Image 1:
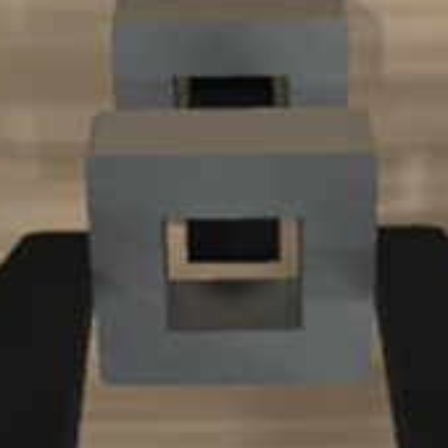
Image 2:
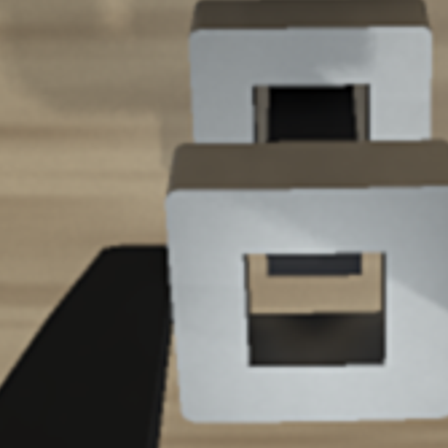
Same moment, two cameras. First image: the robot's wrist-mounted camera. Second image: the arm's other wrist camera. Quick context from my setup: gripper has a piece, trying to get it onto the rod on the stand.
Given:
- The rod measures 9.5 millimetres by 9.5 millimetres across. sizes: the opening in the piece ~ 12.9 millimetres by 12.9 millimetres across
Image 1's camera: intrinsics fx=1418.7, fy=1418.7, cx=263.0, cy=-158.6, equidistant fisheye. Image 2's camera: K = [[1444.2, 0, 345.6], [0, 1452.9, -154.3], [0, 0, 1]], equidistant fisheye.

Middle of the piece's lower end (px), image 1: (232, 224)
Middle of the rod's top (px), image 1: (233, 224)
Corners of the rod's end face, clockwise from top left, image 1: (184, 184), (280, 183), (280, 262), (186, 264)
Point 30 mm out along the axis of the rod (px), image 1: (236, 416)
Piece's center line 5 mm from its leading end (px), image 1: (233, 252)
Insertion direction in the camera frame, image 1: [-0.03, -0.29, 0.96]
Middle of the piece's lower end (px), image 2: (314, 258)
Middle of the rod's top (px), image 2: (314, 236)
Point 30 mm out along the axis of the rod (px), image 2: (318, 431)
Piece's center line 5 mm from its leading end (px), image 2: (315, 287)
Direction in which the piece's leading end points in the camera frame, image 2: [-0.03, -0.29, 0.96]
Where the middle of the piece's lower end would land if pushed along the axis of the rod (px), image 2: (314, 247)
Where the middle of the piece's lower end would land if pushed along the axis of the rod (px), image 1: (232, 213)
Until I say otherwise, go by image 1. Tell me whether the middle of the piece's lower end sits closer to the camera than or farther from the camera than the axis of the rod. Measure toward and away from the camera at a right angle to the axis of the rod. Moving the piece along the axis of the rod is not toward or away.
Closer
